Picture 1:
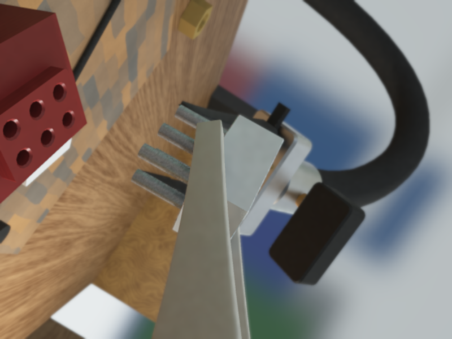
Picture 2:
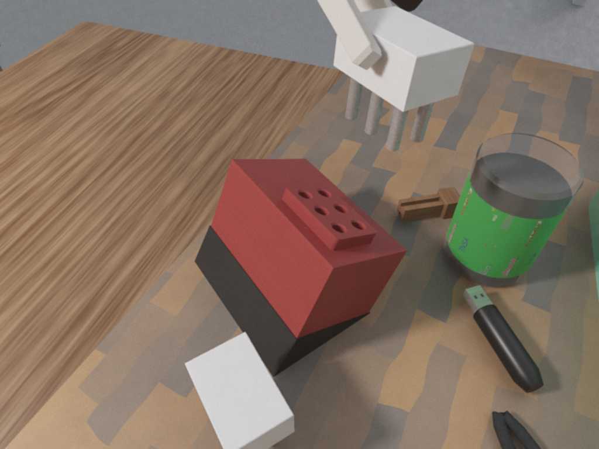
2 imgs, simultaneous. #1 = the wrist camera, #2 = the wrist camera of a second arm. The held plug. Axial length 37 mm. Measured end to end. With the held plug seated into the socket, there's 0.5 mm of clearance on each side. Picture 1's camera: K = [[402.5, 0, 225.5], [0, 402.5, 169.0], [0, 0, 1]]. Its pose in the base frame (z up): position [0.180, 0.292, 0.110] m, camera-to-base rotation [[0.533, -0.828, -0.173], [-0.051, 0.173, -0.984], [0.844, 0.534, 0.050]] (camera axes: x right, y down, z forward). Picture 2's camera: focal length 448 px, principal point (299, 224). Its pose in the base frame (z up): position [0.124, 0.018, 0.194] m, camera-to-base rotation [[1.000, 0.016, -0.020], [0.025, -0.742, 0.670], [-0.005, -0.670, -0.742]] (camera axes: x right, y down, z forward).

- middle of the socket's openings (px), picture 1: (42, 124)
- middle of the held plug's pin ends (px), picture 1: (157, 141)
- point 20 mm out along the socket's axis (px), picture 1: (91, 136)
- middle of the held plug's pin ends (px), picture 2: (383, 127)
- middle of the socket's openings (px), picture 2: (331, 209)
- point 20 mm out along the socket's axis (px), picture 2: (350, 169)
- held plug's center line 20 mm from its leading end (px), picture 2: (394, 77)
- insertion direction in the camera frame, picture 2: [-0.35, 0.79, 0.51]
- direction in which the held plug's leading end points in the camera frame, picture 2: [-0.06, 0.73, 0.68]
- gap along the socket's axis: 42 mm
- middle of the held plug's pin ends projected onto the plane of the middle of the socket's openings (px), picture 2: (339, 216)
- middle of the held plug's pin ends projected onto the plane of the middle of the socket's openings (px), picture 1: (53, 115)
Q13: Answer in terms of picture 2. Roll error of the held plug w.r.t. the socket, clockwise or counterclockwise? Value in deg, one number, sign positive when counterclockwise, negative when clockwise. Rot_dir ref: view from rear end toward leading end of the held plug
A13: -2
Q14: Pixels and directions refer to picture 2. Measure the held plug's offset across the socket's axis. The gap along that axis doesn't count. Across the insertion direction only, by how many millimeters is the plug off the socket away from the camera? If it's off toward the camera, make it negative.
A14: -3 mm
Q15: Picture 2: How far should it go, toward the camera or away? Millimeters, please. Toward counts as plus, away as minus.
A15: -3 mm
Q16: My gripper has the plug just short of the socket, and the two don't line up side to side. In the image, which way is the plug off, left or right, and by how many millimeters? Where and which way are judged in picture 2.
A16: Right, 4 mm
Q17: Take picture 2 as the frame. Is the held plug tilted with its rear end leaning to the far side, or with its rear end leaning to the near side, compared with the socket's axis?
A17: near side
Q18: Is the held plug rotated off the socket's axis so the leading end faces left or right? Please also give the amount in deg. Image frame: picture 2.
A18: 13 deg right
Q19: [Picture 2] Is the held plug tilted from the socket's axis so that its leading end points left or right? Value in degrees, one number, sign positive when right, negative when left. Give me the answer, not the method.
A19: +13
